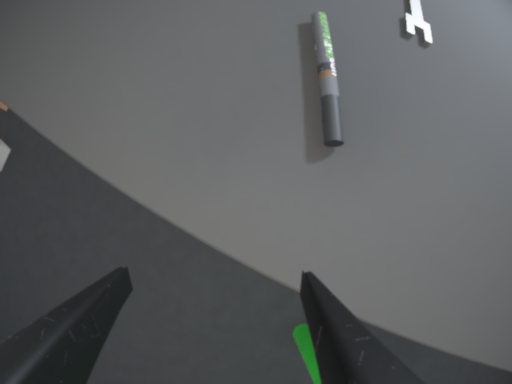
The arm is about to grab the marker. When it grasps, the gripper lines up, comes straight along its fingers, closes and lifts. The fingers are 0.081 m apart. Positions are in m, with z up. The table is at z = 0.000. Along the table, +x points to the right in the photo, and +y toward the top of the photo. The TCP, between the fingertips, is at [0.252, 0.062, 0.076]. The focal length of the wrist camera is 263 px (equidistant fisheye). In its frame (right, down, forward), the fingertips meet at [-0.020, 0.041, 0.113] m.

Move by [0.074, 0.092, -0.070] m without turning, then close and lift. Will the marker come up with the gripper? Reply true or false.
true
